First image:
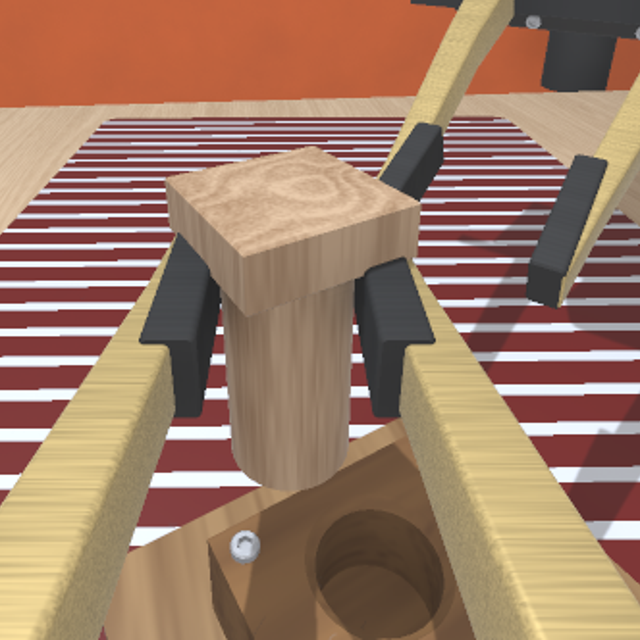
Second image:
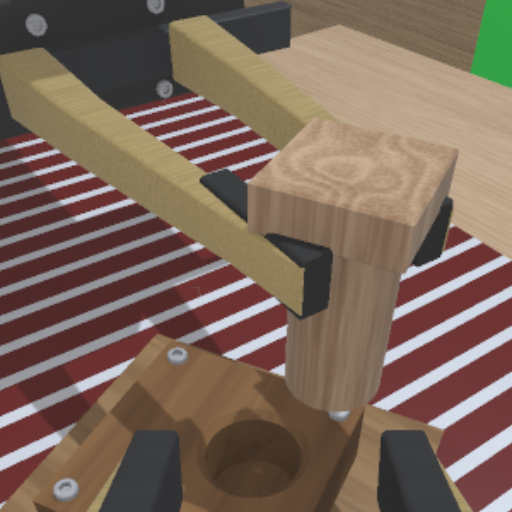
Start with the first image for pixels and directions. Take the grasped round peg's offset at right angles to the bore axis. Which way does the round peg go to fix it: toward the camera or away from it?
Toward the camera, 5 mm.
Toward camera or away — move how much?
5 mm toward the camera.
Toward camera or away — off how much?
5 mm away from the camera.
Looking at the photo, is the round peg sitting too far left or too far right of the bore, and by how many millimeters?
Too far left, 18 mm
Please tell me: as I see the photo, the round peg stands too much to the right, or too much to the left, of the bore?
Too much to the left
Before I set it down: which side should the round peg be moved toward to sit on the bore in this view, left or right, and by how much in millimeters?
Right, 18 millimeters
